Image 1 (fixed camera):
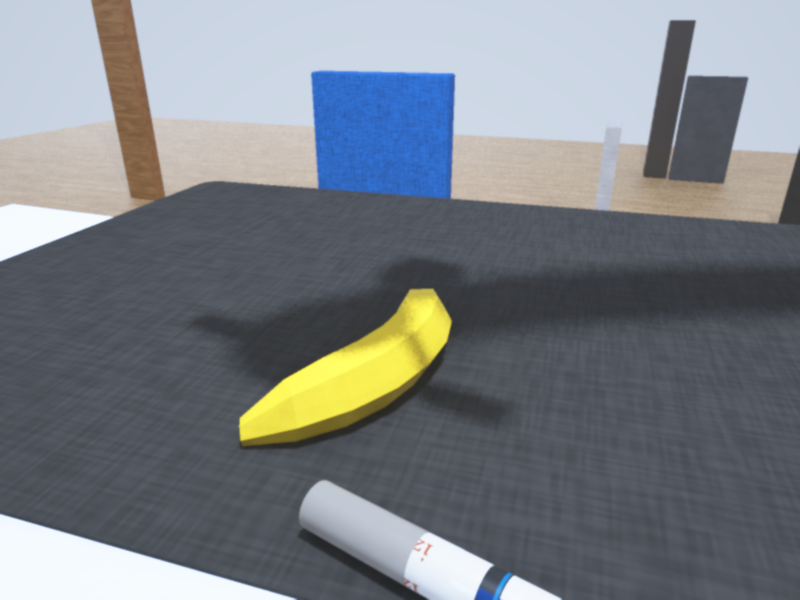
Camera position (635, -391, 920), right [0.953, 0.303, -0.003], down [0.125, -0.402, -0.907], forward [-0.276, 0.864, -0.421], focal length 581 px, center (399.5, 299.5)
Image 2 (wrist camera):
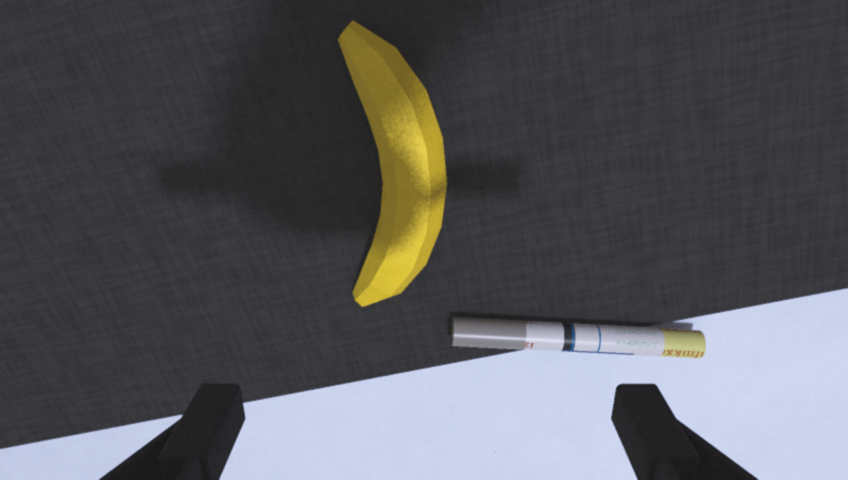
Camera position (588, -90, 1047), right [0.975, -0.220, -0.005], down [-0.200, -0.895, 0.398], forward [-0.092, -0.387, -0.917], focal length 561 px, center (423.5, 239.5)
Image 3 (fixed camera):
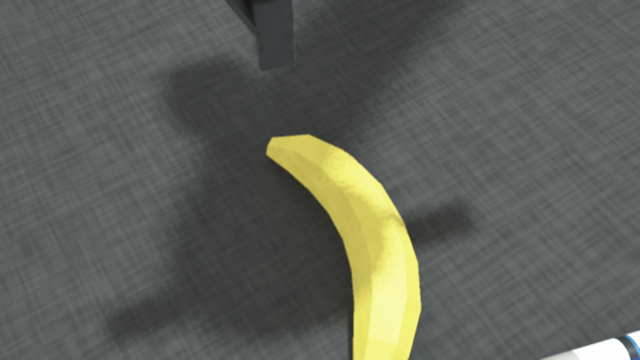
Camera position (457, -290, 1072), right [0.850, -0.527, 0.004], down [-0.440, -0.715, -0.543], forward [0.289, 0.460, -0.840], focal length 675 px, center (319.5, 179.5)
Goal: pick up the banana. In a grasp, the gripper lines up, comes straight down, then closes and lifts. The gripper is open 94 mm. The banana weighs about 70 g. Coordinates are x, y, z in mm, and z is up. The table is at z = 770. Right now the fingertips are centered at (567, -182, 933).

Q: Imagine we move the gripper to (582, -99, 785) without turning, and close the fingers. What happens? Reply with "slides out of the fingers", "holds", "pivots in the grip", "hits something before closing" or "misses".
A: misses

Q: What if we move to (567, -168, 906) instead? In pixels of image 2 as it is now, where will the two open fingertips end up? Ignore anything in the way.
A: (254, 302) and (580, 302)

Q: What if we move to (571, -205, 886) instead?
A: (315, 362) and (587, 362)
